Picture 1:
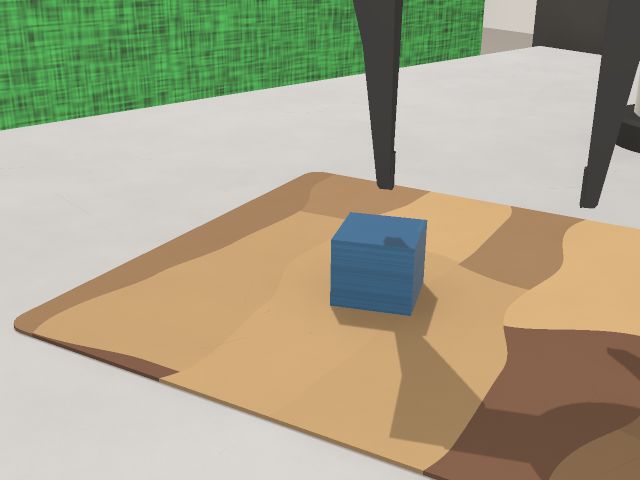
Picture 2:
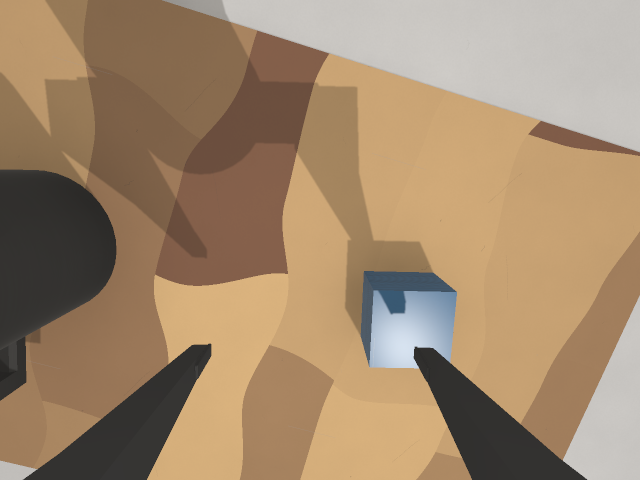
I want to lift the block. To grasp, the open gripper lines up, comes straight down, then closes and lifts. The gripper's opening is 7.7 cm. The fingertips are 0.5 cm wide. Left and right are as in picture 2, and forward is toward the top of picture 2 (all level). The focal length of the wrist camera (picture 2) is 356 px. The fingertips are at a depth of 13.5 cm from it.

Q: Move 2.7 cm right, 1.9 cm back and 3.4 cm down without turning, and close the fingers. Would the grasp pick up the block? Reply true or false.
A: false

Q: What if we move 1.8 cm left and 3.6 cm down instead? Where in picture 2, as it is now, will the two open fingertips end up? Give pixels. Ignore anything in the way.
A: (195, 313) and (356, 316)

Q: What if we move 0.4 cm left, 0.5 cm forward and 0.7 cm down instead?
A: (207, 329) and (400, 332)

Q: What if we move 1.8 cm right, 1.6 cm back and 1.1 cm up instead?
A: (256, 406) and (470, 408)

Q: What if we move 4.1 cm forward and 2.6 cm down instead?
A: (224, 231) and (401, 234)

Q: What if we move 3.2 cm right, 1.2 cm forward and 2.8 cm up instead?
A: (290, 357) and (548, 360)

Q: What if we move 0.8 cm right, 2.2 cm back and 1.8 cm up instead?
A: (223, 434) and (448, 436)

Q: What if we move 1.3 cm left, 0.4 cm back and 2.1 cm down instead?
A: (196, 335) and (371, 337)

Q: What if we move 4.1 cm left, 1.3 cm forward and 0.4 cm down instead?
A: (103, 314) and (305, 317)
